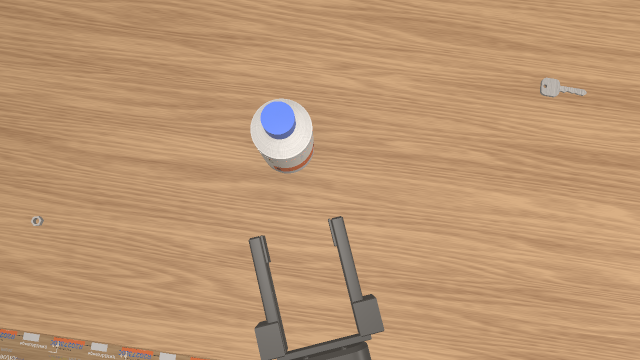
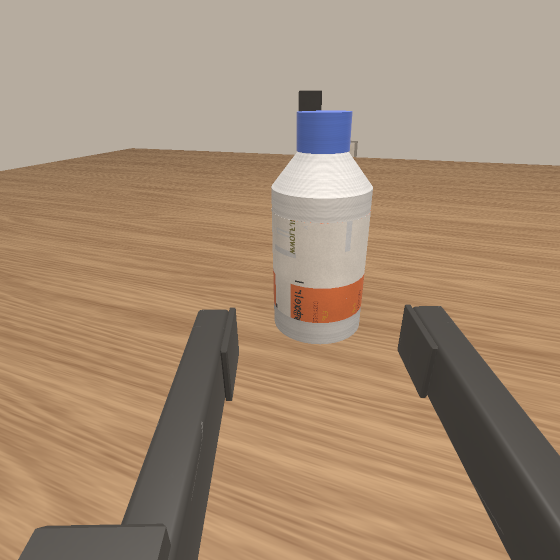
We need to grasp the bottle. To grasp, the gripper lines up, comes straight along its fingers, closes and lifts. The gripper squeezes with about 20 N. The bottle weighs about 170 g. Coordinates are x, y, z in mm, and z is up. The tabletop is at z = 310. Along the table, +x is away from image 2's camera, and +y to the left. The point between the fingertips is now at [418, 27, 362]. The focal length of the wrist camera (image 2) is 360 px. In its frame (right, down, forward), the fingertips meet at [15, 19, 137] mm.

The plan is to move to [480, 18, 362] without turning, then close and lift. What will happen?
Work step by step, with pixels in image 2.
Open fingertips: [266, 262] and [382, 260]
Their height above the table: 52 mm
Way in: clear.
The fingers overlap it by 3 mm from their tips.
They only catch its edge, so the first finger pushes it aside.
Answer: A finger catches its edge, and pushes it aside.
